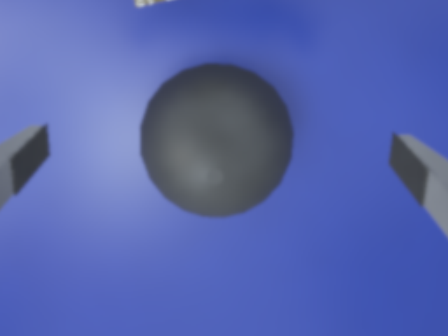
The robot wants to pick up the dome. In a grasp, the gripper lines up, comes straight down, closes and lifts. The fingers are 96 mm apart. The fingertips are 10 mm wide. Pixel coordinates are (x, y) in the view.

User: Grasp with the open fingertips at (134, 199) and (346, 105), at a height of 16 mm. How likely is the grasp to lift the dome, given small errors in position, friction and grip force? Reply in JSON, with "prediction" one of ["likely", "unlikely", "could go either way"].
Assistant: {"prediction": "could go either way"}
